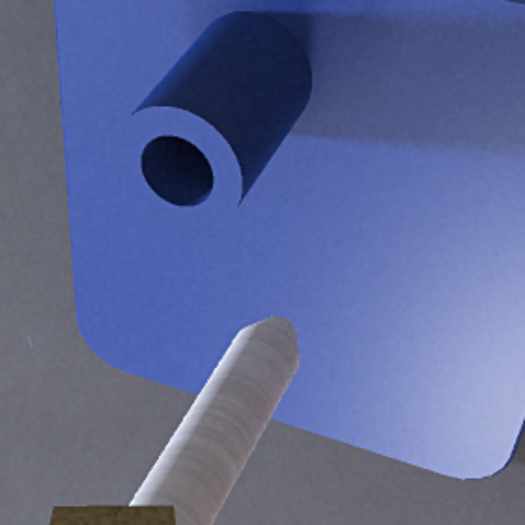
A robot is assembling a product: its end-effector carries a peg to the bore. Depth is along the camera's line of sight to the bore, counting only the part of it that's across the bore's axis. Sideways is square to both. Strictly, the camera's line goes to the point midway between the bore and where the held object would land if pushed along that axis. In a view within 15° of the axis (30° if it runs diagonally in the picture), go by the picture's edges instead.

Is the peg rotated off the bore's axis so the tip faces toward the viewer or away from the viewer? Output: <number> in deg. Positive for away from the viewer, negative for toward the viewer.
4
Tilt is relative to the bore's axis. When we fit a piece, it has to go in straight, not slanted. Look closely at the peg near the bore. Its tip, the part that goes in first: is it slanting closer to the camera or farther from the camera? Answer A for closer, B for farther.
B
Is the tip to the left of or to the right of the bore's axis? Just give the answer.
right
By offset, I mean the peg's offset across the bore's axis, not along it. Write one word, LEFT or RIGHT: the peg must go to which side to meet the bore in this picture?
LEFT
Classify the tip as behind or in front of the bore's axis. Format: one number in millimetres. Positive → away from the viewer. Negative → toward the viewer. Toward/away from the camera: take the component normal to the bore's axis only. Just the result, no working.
7.6
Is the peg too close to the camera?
No.
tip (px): (280, 330)
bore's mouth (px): (176, 171)
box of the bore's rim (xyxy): [141, 135, 213, 206]
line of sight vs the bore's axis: 40°
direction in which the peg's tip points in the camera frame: [0.40, -0.65, 0.65]
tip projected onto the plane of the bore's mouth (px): (291, 309)
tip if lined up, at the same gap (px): (161, 191)
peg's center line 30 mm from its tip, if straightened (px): (179, 507)
